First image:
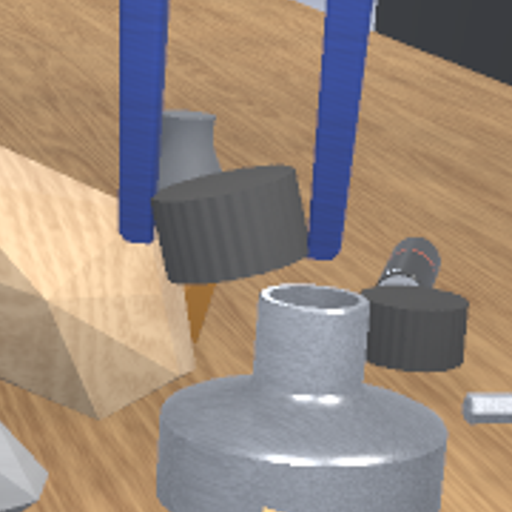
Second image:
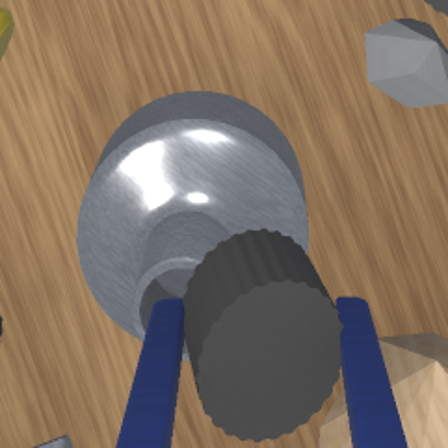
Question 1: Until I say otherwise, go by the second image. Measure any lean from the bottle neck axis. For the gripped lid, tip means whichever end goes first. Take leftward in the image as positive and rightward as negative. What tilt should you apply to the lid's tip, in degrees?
-15°

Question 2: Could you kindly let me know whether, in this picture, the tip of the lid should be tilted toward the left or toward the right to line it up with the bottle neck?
The tip should be tilted toward the right.

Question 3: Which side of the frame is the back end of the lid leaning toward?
Right

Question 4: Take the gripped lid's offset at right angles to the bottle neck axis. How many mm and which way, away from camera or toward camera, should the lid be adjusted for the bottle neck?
7.7 mm away from the camera.

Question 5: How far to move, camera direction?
7.7 mm away from the camera.

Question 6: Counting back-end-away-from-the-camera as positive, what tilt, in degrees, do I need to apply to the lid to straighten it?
2 degrees

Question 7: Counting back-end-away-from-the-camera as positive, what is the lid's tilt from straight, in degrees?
-2 degrees

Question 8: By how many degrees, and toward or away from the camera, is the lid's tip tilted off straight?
2 degrees, away from the camera.

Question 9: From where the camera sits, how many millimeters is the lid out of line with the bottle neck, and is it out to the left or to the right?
13.1 mm, to the right

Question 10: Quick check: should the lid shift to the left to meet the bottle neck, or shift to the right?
It should shift to the left.

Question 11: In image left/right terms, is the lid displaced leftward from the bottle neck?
No
